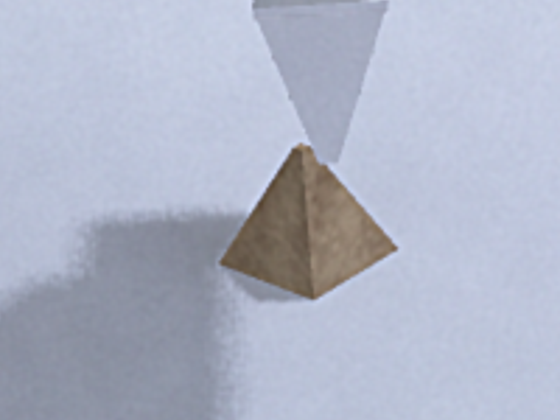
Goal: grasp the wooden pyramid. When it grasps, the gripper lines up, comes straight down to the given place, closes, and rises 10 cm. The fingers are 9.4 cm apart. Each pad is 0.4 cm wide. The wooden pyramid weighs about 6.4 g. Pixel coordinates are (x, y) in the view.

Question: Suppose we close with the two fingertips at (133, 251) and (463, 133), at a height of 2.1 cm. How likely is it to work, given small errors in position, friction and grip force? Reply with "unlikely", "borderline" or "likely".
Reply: borderline
